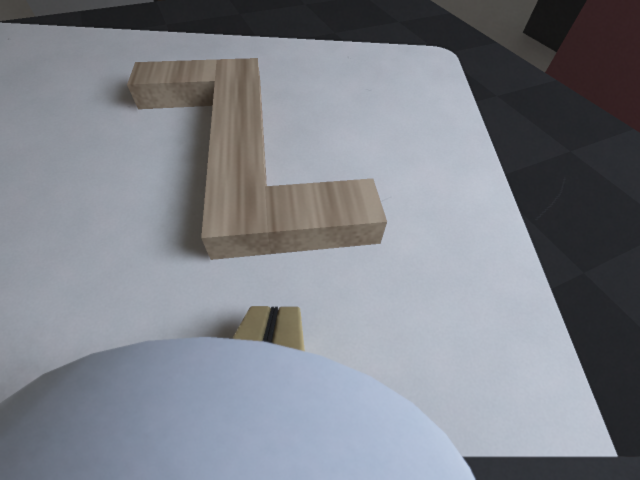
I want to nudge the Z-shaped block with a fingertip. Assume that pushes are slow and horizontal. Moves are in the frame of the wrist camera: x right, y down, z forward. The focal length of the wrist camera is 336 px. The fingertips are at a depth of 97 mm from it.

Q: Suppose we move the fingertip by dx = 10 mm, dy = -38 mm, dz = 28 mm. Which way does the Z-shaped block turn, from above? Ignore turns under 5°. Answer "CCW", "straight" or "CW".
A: CCW
